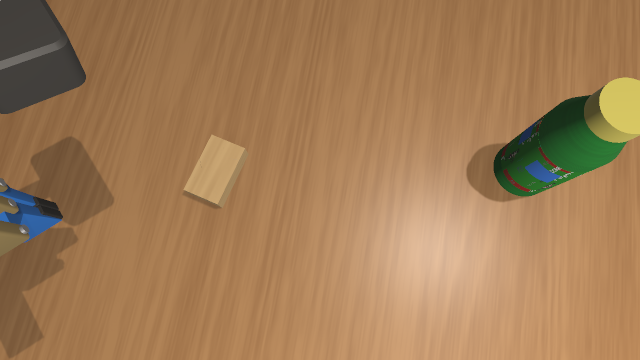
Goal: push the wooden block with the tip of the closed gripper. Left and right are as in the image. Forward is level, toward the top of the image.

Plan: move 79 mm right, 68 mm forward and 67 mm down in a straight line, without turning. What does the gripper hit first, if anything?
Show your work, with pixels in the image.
Path of the gripper's tip: [39, 222] to [212, 146]
Height above the table: 75 mm to 8 mm
After 111 mm, a finger hits the wooden block at [213, 142].
Answer: The wooden block
